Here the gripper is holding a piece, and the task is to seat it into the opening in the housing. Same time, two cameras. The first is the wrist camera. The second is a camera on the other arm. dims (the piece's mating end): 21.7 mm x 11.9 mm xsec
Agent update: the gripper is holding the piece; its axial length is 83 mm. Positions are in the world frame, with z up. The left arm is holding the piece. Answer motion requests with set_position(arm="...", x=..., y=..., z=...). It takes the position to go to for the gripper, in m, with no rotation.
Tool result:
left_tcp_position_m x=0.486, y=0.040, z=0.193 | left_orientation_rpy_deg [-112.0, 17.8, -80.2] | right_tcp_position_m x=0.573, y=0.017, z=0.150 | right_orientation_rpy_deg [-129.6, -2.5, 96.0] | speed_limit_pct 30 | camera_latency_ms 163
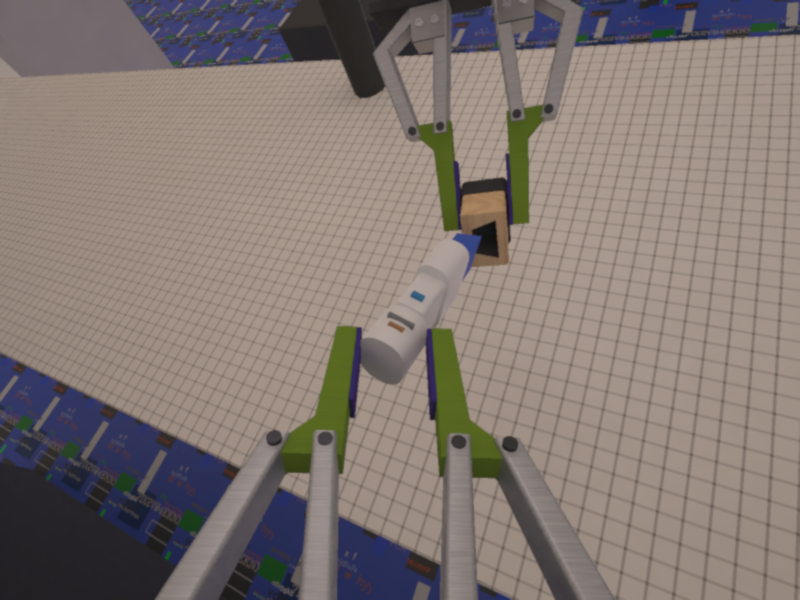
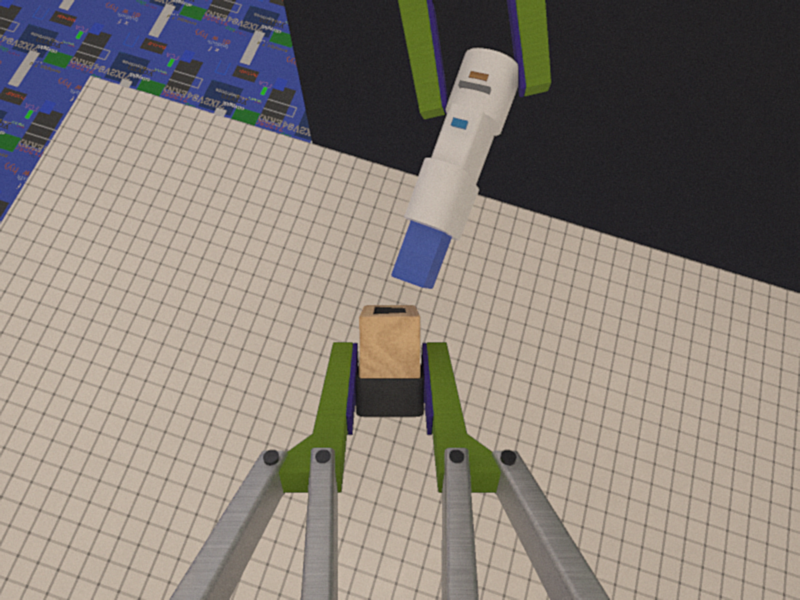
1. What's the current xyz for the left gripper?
x=0.486, y=0.040, z=0.193

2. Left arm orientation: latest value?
[-112.0, 17.8, -80.2]

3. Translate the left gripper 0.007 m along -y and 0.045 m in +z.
set_position(arm="left", x=0.486, y=0.033, z=0.238)
